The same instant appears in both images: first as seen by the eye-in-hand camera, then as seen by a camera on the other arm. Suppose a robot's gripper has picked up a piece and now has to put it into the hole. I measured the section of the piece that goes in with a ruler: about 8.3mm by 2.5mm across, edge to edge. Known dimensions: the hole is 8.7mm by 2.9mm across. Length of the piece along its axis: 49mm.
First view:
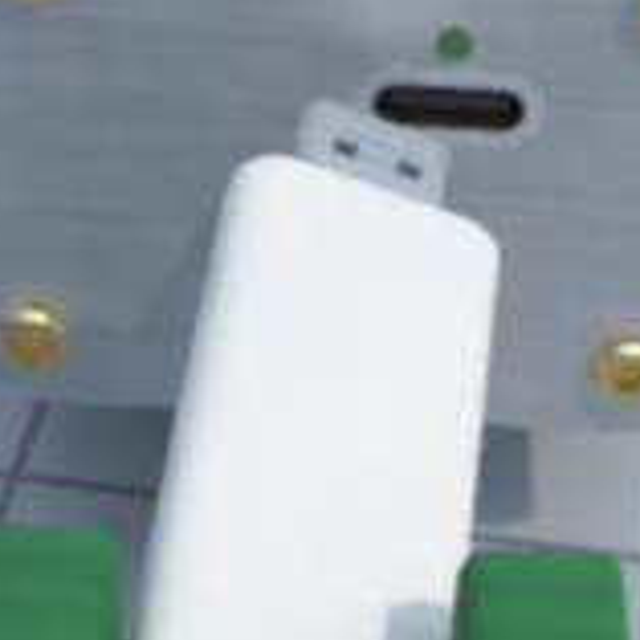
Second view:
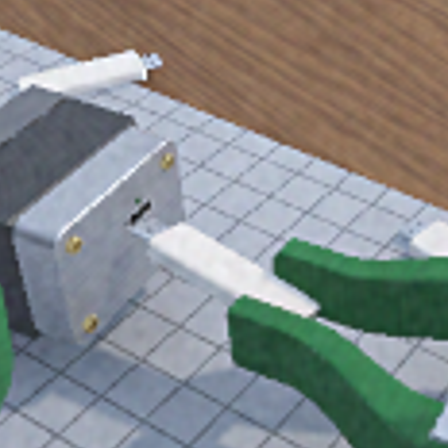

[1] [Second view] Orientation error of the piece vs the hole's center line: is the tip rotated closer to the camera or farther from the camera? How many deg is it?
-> Closer, 4°
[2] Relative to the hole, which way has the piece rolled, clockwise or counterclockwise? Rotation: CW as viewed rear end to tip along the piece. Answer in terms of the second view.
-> Clockwise
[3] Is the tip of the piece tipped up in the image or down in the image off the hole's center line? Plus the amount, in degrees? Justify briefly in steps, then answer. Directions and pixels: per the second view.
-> Tip at (142, 225)
30 mm back along its center line: (241, 284)
If it were straight, that would be at (247, 263)
The difference has a component of 23.0 px down in the image
At about 4.31 px/mm, that's 23.0 / 4.31 = 5.3 mm
Its rear end leans asin(5.3 / 30) = 10° that way, so its tip points up in the image
Answer: Up, 10°
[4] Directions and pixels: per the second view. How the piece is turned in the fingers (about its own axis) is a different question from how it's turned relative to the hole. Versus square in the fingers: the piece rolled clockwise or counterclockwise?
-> Clockwise
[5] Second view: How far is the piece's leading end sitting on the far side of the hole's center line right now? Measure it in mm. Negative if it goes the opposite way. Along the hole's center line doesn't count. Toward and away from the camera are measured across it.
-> -3.1
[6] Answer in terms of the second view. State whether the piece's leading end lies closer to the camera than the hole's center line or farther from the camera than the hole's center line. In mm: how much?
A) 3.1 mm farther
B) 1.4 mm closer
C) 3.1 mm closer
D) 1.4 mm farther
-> C
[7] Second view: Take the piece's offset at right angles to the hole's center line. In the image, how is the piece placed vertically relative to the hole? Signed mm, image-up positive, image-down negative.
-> -2.7 mm
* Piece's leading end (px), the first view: (375, 133)
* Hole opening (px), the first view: (449, 107)
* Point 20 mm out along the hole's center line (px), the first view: (453, 322)
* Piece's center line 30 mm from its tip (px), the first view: (307, 568)
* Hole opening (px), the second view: (139, 213)
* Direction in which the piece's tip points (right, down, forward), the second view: [-0.85, -0.44, 0.29]
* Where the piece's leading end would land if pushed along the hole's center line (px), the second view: (129, 221)
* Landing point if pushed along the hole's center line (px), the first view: (376, 96)
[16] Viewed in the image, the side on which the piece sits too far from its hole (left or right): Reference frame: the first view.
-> Left
